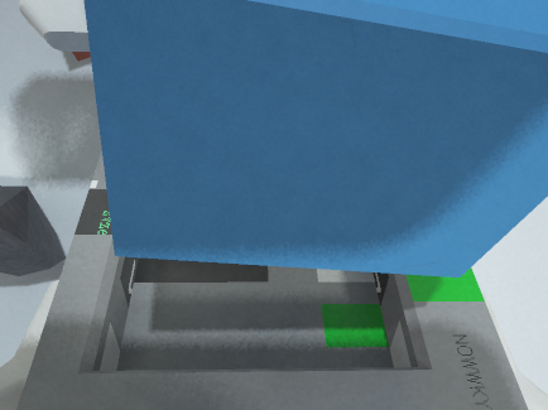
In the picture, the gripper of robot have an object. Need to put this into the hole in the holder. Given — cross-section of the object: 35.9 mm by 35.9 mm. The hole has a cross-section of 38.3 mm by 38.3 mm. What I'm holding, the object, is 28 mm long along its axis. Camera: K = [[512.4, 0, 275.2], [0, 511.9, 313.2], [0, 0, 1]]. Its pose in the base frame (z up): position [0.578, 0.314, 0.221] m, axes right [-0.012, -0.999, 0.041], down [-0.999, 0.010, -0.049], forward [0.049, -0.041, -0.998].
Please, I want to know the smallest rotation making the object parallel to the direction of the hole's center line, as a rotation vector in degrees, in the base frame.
[-8, 14, 6]

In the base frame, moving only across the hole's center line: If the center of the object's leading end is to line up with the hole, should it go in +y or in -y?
+y

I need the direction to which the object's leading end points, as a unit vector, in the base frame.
[-0.38, 0.18, -0.91]

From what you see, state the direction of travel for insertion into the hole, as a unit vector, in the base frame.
[-0.61, 0.01, -0.79]

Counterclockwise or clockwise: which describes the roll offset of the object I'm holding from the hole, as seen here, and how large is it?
Counterclockwise, 3.0°.

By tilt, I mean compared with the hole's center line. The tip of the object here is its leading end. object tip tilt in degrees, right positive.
-10.6

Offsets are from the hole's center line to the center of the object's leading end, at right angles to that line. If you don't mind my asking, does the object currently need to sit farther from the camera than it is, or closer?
closer

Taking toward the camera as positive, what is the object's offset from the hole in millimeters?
-1.3 mm

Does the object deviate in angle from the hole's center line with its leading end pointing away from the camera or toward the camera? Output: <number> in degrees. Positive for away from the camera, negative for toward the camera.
+14.2

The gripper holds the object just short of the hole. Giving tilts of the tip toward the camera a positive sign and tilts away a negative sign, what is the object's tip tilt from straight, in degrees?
-14.2°

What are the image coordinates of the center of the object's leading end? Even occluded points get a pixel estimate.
(287, 137)

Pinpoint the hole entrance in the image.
(256, 250)

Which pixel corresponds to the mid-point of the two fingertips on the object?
(337, 47)

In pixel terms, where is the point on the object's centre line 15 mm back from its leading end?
(325, 18)

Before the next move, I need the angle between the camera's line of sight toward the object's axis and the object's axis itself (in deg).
46.5°

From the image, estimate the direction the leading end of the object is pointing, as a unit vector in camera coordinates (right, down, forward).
[-0.21, 0.43, 0.88]

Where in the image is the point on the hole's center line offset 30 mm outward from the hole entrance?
(257, 18)

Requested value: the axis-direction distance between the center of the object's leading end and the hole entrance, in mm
16.8 mm

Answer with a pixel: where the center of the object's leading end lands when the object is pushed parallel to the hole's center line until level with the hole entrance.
(281, 245)
